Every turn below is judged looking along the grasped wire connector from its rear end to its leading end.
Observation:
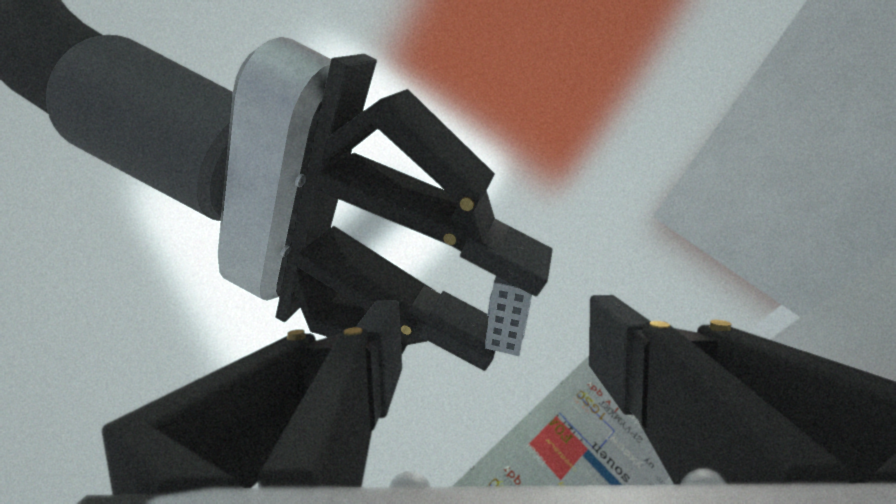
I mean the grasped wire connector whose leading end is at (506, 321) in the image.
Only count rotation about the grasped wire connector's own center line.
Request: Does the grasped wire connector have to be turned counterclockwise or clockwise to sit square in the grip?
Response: counterclockwise
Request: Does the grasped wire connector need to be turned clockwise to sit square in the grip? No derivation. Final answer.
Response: no
